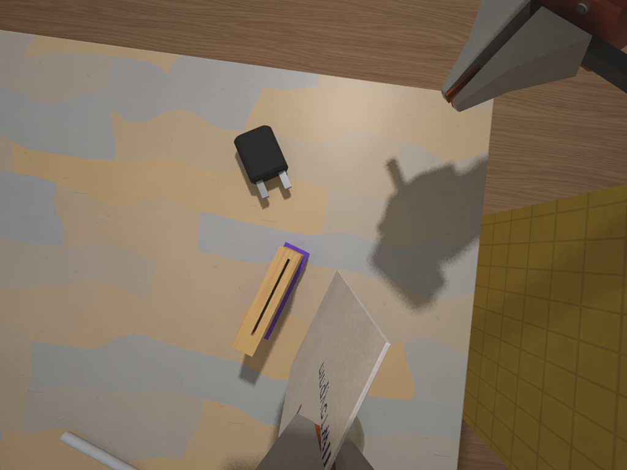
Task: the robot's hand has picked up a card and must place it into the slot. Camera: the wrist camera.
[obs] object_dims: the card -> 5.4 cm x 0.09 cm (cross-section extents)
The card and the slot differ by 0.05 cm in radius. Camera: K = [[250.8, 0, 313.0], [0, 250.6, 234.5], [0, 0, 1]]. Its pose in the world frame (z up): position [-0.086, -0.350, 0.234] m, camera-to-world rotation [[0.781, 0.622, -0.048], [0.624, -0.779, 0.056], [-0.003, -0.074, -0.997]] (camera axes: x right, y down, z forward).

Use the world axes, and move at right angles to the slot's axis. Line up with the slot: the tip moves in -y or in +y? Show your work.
Move right ≈ -28.8 mm, along [0.78, 0.62, 0.00]
Move down in the image ≈ -4.3 mm, along [0.62, -0.78, 0.00]
y: -28.8 × 0.62 + -4.3 × -0.78 = -14.5 mm
Answer: -y

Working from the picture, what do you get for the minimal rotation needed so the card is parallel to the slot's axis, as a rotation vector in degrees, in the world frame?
[-3, -3, 0]

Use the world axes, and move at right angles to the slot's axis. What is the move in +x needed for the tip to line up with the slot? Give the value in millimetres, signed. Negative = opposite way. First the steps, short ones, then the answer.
Move right ≈ -28.8 mm, along [0.78, 0.62, 0.00]
Move down in the image ≈ -4.3 mm, along [0.62, -0.78, 0.00]
x: -28.8 × 0.78 + -4.3 × 0.62 = -25.1 mm
Answer: -25.1

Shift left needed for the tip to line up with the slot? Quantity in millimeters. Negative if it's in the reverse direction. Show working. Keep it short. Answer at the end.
Tip at x=314, y=318, slot at x=270, y=296
Gap along the axis ≈ 37.0 mm
Pushed straight in, it lands at x=314, y=303
Its miss has a component of 44.0 px right
Scale that way ≈ 1.53 px/mm
Offset = 44.0 / 1.53 = 28.8 mm
Answer: 28.8

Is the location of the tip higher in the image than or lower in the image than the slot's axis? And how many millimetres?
Lower, 4.3 mm

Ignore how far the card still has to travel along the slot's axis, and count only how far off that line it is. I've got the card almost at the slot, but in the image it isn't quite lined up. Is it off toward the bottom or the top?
bottom

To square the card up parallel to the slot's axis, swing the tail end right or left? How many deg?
0°

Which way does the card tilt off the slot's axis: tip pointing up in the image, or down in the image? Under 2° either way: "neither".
Up

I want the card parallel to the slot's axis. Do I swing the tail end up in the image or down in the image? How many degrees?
Up, 4°

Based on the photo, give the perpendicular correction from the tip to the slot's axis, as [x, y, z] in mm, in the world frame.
[-25.2, -14.6, 0.0]
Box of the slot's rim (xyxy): [250, 259, 289, 335]
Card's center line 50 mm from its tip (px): x=315, y=372
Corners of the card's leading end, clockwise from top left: x=335, y=272, x=337, y=272, x=293, y=364, x=291, y=363
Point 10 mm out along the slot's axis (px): x=267, y=299
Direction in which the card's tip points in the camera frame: [0.00, 0.00, 1.00]
